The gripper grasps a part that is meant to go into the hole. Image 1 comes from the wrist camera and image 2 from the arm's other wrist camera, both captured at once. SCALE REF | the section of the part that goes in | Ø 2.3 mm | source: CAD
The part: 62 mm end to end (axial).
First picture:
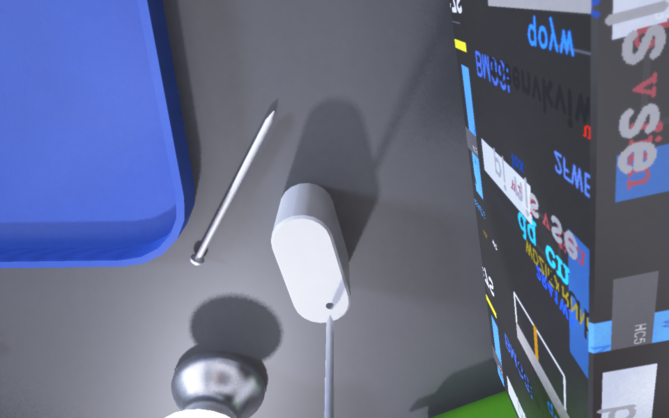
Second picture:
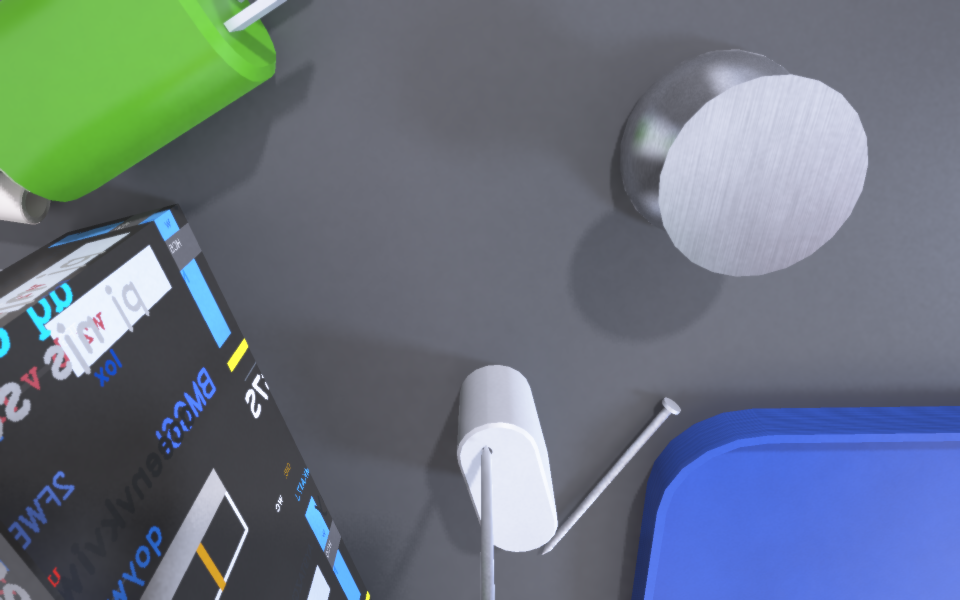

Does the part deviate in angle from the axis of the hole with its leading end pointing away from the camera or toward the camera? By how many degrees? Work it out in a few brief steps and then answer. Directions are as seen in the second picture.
Leading end at x=486, y=445
30 mm back along its center line: x=487, y=559
If it were straight, that would be at x=487, y=557
The difference has a component of 2.0 px away from the camera
At about 4.06 px/mm, that's 2.0 / 4.06 = 0.5 mm
Its rear end leans asin(0.5 / 30) = 1° that way, so its leading end points toward the camera
Answer: Toward, 1 degree

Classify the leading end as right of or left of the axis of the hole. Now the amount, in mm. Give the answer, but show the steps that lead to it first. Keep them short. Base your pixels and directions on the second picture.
Leading end at x=486, y=445, hole at x=486, y=451
Gap along the axis ≈ 1.2 mm
Pushed straight in, it lands at x=486, y=442
Its miss has a component of 0.1 px left
Scale that way ≈ 4.53 px/mm
Offset = 0.1 / 4.53 = 0.0 mm
Answer: 0.0 mm

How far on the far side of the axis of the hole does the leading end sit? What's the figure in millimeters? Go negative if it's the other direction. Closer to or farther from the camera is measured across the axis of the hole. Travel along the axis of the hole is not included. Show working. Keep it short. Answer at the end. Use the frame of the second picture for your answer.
The second picture: leading end at x=486, y=445, hole at x=486, y=451
The first picture: leading end at x=330, y=315, hole at x=329, y=306
Let g be the gap along the axis, d the offset away from the second picture's camera, and s the offset to the right in the second picture
s ≈ 0.0 mm
In the second picture it looks -1.3 mm out along the axis: 0.64 g + 0.76 d = -1.3
In the first picture it looks 2.8 mm out along the axis: 0.63 g - 0.78 d + 0.02 s = 2.8
Solving: g = 1.1 mm, d = -2.7 mm
Answer: -2.7

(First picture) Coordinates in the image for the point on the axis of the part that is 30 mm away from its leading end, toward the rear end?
x=329, y=392

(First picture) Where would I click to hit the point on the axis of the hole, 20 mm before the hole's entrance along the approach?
x=329, y=353

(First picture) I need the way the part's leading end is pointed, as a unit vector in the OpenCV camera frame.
[0.00, -0.43, 0.90]

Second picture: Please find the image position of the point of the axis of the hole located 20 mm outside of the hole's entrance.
x=487, y=520

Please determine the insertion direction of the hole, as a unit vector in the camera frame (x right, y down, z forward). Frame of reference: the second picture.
[0.00, -0.44, 0.90]

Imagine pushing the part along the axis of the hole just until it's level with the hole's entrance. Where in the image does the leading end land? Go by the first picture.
x=330, y=312
